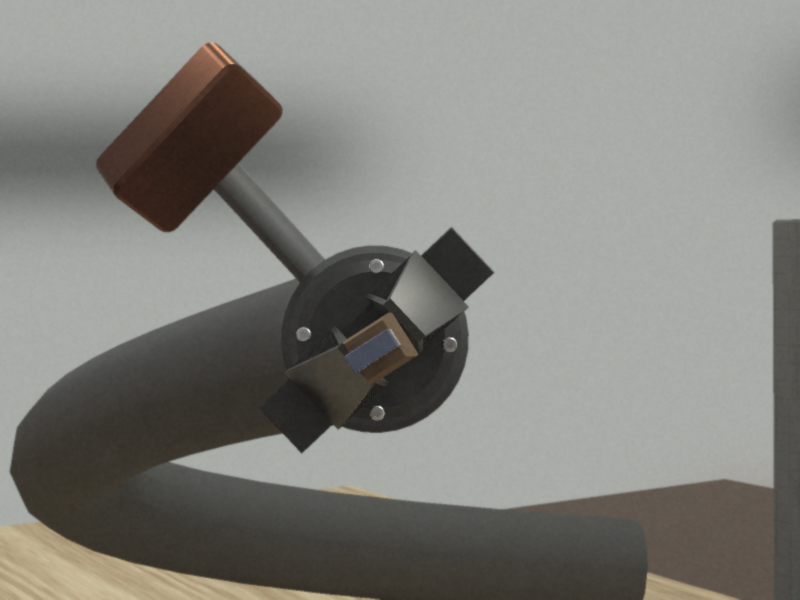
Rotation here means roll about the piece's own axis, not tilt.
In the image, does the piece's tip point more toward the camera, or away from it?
toward

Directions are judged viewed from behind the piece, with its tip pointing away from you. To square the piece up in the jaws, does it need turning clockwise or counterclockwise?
clockwise

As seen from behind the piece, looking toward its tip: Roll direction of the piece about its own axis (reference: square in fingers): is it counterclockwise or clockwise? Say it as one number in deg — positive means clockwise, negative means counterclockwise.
-10.6

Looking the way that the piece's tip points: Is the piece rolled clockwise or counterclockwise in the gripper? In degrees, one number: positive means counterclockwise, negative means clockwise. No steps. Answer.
10.6
